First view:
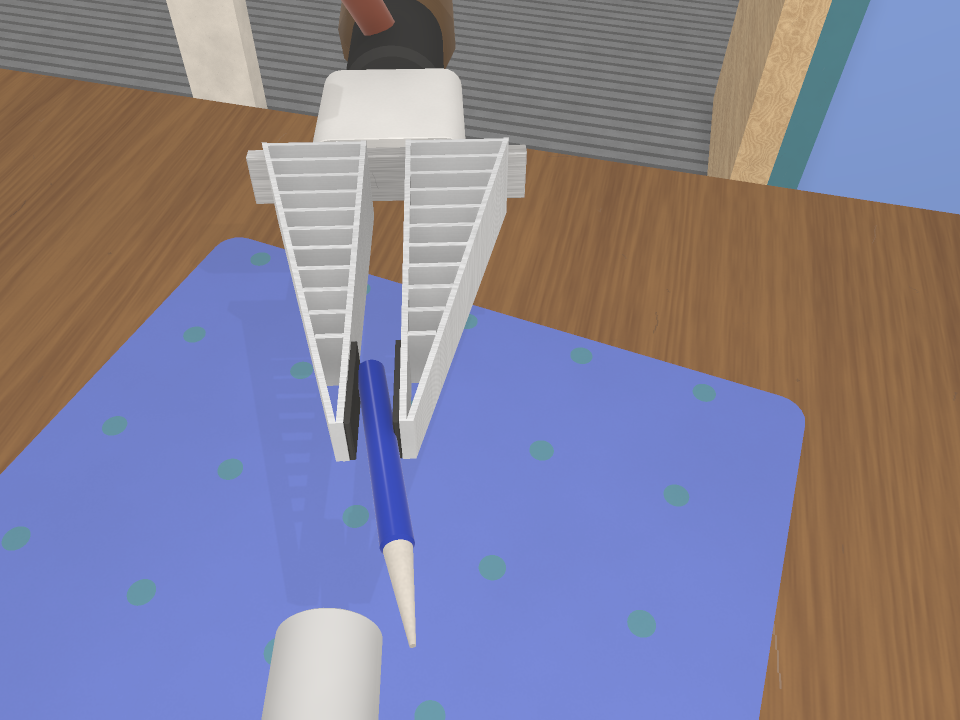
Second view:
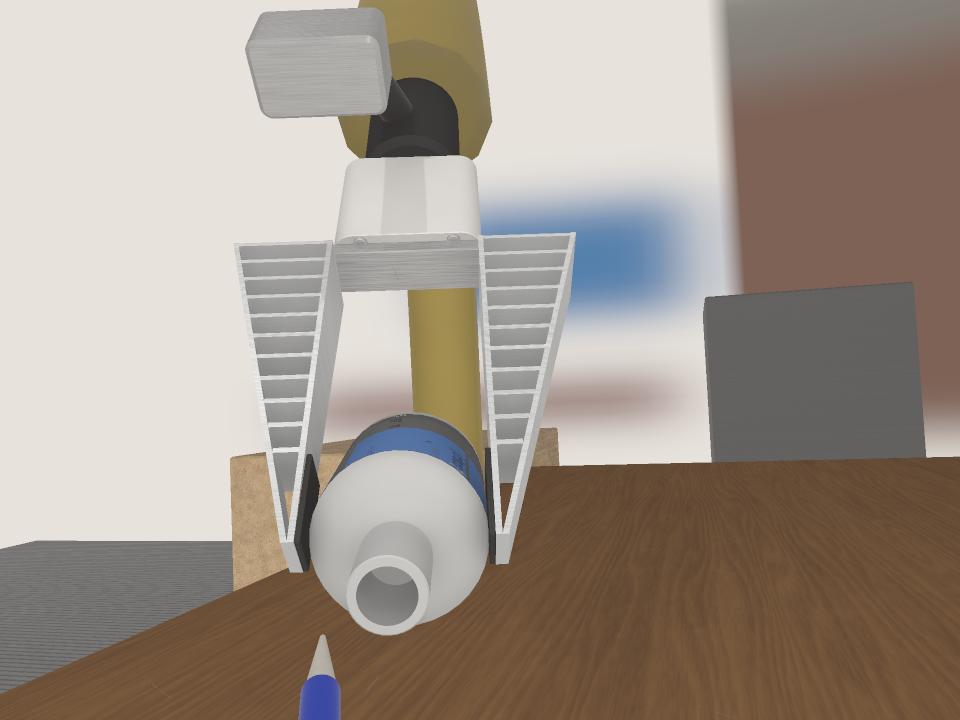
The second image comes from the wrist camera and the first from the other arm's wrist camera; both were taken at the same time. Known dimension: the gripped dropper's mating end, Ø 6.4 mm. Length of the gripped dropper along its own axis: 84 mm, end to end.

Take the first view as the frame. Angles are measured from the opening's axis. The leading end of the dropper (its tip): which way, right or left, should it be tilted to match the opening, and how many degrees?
Left, 9°
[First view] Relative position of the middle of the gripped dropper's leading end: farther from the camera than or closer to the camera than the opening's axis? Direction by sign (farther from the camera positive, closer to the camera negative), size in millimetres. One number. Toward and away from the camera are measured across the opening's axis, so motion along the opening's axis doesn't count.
6.2
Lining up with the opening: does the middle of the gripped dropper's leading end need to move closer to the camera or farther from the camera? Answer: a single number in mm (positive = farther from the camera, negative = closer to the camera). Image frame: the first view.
-6.2
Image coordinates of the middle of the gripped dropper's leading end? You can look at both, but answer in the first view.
[412, 645]
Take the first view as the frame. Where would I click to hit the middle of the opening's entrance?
[329, 637]
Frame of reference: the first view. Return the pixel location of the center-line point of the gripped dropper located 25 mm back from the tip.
[396, 541]
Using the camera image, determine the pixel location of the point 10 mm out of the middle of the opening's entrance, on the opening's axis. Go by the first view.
[334, 590]
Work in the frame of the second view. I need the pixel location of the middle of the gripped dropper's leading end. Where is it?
[322, 637]
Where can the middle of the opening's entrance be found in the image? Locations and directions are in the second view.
[387, 596]
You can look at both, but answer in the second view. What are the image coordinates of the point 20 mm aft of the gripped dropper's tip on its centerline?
[321, 682]
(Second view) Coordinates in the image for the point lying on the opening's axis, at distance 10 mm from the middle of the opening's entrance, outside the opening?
[383, 615]
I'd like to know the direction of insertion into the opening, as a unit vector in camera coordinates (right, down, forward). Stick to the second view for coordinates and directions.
[-0.02, -0.12, 0.99]
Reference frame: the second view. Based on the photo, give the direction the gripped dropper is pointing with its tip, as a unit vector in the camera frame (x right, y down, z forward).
[-0.18, -0.11, 0.98]
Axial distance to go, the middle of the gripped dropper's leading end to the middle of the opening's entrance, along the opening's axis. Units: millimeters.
2.4 mm
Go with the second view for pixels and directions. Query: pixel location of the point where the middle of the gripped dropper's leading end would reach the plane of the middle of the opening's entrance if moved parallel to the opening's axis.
[324, 632]
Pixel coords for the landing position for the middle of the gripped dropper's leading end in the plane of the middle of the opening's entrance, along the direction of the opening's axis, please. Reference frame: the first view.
[412, 657]
